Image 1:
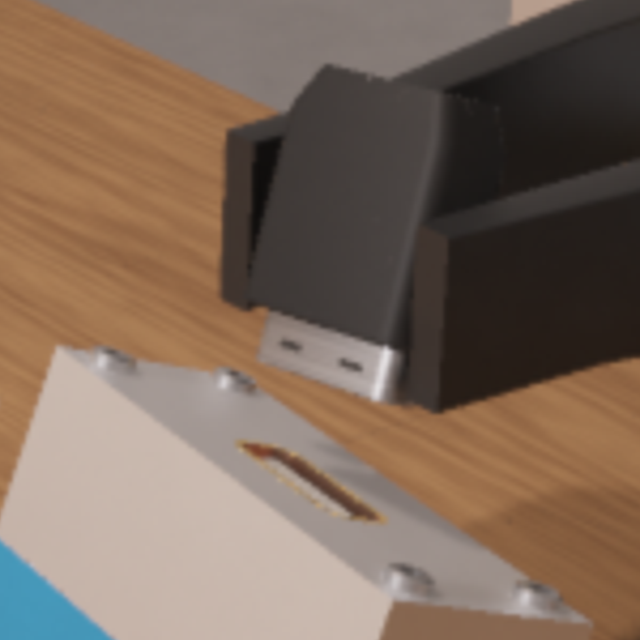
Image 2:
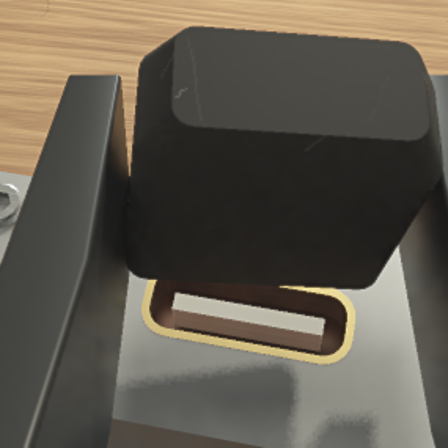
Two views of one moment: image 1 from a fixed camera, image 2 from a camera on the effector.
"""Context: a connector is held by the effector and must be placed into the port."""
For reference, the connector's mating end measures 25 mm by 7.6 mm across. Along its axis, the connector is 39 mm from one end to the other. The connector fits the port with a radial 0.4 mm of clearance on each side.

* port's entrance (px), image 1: x=309, y=481
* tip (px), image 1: x=335, y=383
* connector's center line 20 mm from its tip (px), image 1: x=373, y=230
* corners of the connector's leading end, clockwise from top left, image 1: x=247, y=357, x=289, y=363, x=424, y=409, x=383, y=404
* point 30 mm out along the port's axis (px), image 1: x=385, y=261
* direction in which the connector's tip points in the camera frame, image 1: [-0.24, 0.97, 0.01]
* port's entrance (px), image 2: x=248, y=311
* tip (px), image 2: x=244, y=255
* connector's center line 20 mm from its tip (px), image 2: x=269, y=179
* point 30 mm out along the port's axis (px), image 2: x=246, y=205
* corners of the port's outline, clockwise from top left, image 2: x=159, y=265, x=350, y=298, x=341, y=359, x=144, y=324
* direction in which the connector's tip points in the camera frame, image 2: [-0.13, 0.55, 0.83]
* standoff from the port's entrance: 13.4 mm
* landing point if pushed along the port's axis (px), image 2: x=245, y=298
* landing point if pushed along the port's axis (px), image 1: x=301, y=481

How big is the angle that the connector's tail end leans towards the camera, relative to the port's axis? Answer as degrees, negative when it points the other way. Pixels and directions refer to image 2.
+1.4

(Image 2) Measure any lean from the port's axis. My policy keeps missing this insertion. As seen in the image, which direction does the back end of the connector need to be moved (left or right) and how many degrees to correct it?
Left, 7.9 degrees

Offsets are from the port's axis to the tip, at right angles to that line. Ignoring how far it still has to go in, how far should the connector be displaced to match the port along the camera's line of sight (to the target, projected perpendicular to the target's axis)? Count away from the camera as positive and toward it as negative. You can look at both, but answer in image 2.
-1.8 mm

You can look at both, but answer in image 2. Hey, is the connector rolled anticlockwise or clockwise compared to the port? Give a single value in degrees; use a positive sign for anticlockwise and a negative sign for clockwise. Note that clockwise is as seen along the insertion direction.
+10.7
